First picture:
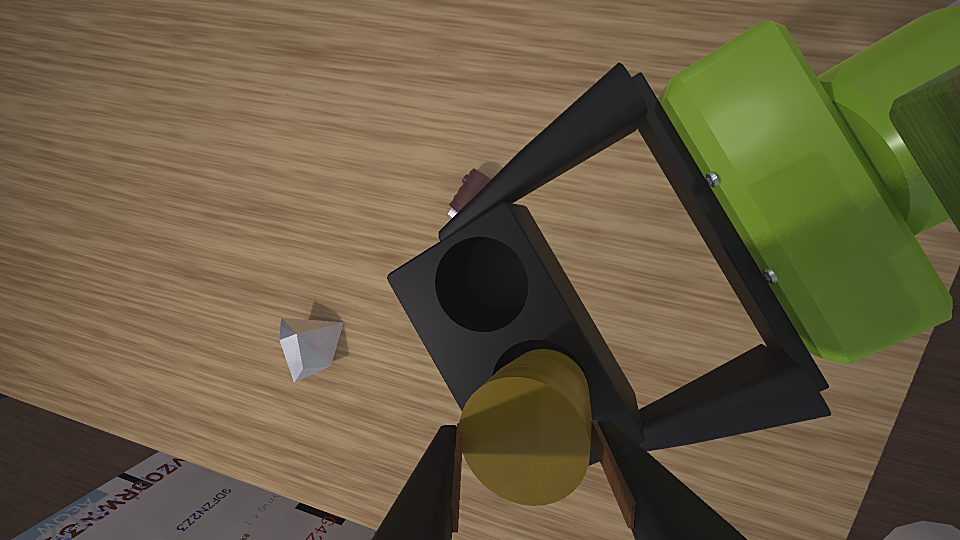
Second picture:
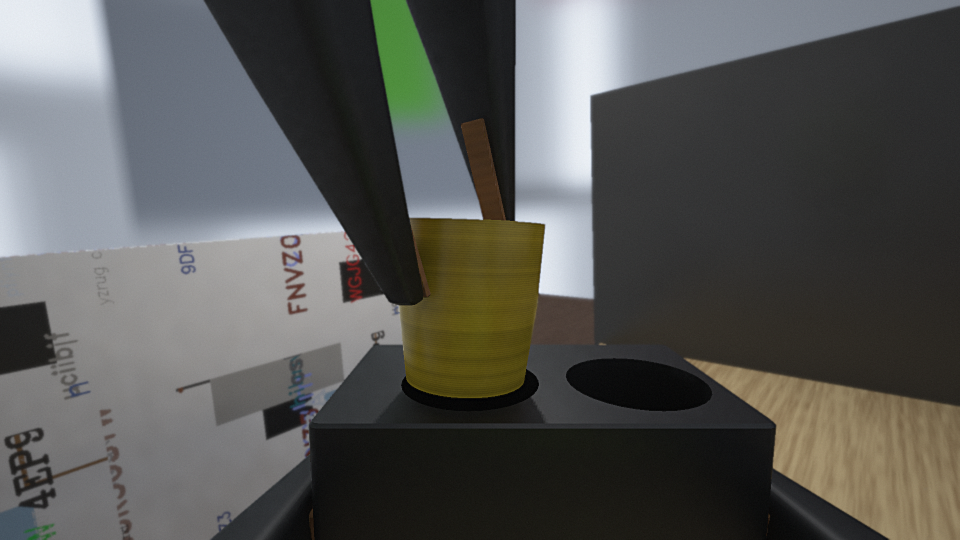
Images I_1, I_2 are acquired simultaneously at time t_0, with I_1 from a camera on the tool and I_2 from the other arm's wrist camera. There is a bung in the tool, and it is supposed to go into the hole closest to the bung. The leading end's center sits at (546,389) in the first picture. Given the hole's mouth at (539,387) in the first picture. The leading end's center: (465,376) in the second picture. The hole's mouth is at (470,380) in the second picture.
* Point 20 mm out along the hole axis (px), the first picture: (529,413)
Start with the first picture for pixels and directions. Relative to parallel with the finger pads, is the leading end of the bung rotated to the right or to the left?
Right
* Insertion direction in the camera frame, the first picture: [0.26, -0.12, 0.96]
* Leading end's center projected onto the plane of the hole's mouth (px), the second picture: (465,384)
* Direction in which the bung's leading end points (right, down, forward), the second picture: [-0.04, 1.00, 0.08]
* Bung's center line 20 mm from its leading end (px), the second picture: (468,288)
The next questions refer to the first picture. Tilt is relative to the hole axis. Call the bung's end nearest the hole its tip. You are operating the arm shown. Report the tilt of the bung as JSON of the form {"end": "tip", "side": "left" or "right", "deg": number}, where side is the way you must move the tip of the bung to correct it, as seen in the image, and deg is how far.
{"end": "tip", "side": "left", "deg": 4}
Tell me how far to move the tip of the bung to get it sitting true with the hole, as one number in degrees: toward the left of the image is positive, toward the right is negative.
4°
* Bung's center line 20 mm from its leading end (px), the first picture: (533,415)
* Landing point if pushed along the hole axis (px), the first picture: (547,387)
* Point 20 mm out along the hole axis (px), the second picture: (470,296)
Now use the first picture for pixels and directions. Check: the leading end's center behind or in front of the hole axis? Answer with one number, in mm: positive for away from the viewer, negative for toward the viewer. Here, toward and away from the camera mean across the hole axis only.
-1
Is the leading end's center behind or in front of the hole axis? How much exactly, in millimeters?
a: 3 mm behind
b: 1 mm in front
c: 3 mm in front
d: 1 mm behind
b
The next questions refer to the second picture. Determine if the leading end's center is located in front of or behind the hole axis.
In front
